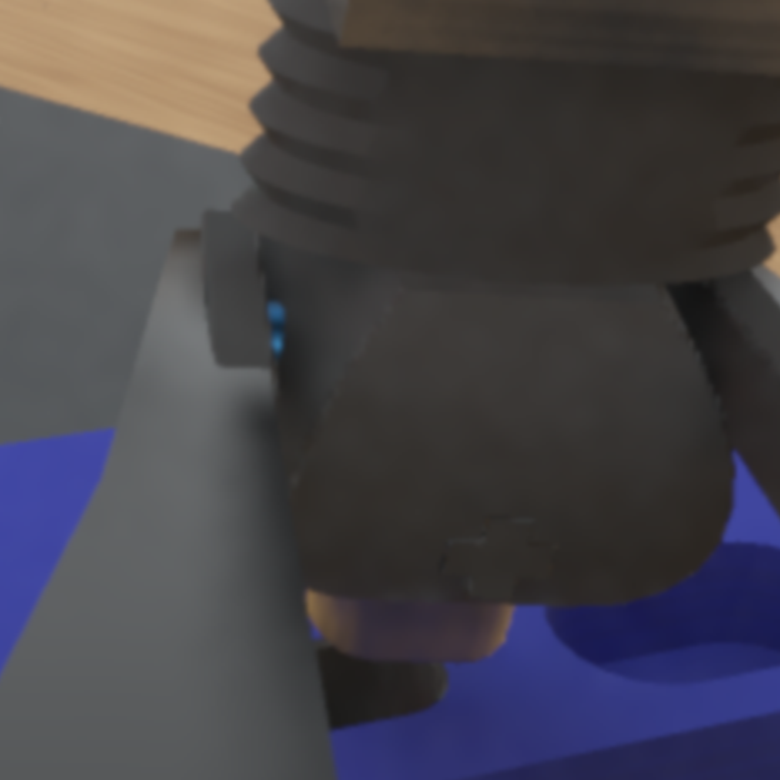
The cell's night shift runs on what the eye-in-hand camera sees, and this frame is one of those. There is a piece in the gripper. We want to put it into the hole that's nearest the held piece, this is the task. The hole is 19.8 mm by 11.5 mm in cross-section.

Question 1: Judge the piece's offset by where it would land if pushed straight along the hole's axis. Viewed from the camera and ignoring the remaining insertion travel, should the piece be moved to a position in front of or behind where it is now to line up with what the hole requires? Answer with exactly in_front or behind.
in_front

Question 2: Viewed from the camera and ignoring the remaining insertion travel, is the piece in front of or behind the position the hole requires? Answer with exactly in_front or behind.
behind

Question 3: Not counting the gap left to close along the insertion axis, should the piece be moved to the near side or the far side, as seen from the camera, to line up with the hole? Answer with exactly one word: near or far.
near

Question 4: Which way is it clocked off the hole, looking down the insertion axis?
Clockwise

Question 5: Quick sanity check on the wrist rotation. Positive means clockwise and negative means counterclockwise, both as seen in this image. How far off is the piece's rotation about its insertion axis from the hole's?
13°

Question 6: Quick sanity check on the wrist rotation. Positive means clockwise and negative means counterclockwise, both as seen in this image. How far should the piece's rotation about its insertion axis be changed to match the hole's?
-13°

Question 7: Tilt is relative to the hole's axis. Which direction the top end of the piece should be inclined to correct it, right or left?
It should be inclined to the left.

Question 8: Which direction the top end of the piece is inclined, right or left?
It is inclined to the right.

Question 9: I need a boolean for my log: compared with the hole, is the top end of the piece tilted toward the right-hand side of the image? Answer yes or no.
yes

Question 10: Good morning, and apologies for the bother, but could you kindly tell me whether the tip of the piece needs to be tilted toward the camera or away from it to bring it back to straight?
Toward

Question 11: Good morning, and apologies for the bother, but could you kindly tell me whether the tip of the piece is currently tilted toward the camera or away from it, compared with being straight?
Away

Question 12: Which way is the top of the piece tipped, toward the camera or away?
toward

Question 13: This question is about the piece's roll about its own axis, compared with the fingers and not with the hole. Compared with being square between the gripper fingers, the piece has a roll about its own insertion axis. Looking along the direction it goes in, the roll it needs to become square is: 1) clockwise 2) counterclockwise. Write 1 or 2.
1

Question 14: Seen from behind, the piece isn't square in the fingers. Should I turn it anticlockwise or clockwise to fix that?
clockwise

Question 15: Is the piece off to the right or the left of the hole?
It's off to the right.
